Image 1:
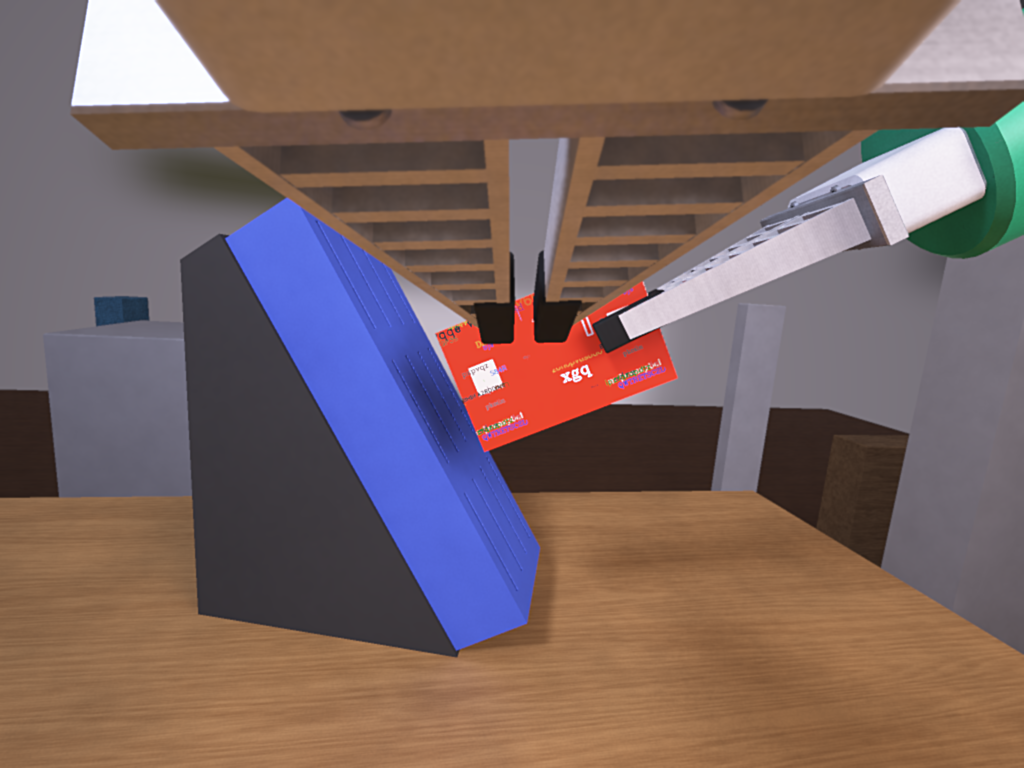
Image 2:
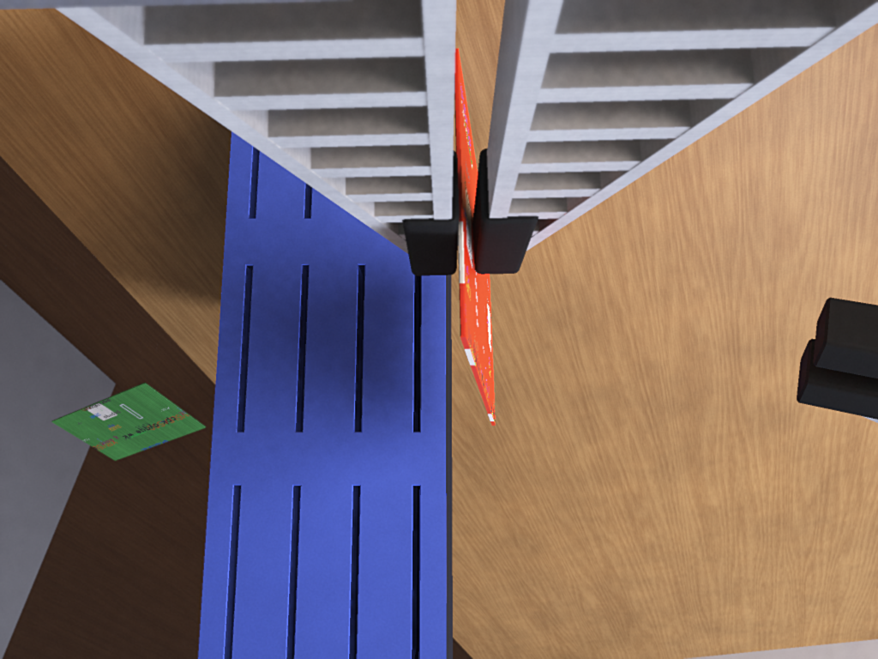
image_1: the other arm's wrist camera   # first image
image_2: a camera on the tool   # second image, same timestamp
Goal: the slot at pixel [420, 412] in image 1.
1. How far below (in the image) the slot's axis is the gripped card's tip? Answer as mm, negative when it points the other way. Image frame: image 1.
1
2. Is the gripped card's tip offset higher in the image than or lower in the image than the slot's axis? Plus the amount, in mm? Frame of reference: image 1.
1 mm lower
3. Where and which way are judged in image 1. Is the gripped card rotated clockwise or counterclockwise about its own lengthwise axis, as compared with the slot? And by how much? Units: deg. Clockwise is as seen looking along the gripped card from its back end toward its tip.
1° counterclockwise
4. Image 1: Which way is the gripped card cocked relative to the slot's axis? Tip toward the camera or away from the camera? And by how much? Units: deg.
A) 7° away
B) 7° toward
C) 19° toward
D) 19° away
B
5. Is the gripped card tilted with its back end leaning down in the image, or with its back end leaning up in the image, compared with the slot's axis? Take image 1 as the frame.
Down
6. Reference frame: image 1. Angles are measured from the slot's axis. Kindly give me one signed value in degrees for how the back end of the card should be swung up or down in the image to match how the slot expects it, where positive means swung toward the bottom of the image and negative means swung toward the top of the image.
-5°
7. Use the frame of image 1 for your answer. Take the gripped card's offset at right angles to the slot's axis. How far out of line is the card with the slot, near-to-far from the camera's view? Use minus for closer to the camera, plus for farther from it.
-22 mm
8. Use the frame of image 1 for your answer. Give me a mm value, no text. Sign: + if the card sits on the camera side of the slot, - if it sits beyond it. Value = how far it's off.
22
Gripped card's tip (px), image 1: [460, 393]
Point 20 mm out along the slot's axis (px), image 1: [456, 393]
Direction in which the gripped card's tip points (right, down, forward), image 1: [-0.93, 0.36, 0.09]
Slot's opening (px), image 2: [417, 346]
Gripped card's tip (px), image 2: [490, 331]
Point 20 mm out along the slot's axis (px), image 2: [414, 334]
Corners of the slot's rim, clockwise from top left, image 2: [414, 265], [421, 265], [420, 431], [413, 431]
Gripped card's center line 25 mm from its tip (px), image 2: [484, 302]
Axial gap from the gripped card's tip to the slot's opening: 28 mm
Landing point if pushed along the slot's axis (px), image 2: [484, 348]
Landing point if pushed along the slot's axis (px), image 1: [403, 421]
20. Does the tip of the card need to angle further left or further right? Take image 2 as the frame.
Further left
